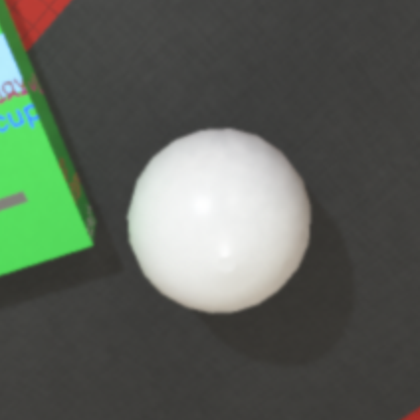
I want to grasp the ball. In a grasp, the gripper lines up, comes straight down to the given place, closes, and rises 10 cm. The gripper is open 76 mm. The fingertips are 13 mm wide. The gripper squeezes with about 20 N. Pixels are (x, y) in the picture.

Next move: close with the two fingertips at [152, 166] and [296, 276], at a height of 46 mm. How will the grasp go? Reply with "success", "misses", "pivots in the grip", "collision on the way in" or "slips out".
success
